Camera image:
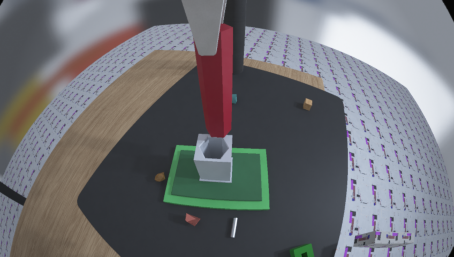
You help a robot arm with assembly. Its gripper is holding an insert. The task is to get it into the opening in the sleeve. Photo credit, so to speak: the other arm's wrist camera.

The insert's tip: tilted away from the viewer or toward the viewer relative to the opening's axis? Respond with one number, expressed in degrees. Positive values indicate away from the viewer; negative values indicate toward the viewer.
0

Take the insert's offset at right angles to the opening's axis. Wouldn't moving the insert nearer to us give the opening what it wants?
Yes

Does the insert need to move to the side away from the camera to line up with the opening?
No

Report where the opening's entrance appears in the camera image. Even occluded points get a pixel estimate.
(213, 147)

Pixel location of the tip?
(218, 128)

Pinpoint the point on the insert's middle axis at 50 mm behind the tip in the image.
(216, 96)

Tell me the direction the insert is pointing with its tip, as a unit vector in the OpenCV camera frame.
[0.02, 0.61, 0.79]

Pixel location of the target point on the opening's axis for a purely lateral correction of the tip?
(213, 143)

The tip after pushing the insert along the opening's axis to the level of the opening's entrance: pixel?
(218, 133)

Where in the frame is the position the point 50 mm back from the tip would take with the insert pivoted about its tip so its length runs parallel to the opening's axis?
(216, 96)
